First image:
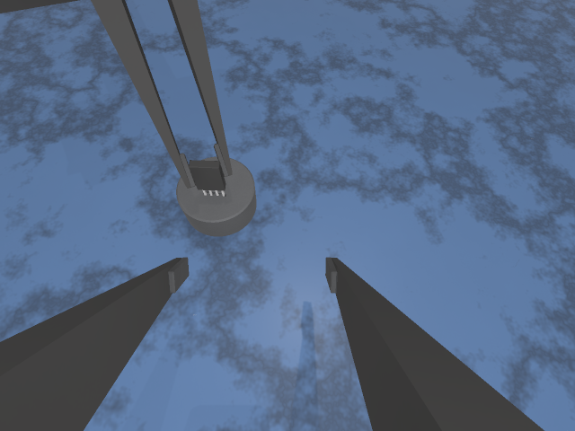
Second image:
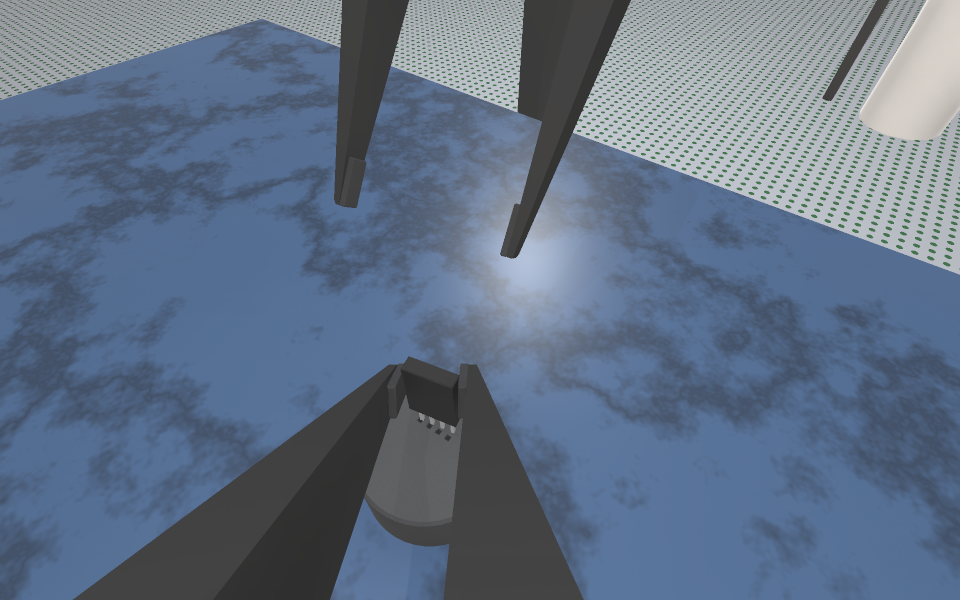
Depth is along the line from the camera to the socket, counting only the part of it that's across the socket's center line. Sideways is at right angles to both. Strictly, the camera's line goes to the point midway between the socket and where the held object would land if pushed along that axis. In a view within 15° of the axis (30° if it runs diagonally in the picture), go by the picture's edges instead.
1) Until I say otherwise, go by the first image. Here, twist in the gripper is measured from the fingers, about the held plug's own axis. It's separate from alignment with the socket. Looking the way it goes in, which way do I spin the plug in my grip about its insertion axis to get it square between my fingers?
Counterclockwise
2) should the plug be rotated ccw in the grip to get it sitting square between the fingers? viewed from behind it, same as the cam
yes
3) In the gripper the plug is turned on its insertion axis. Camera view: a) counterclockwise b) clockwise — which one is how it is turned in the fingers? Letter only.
b
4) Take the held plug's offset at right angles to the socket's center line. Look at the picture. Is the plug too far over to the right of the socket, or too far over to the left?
left
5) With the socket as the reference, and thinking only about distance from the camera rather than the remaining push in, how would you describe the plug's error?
Closer to the camera than the target
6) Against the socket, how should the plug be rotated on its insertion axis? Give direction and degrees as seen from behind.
Clockwise 11°
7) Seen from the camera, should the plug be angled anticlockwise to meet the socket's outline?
No
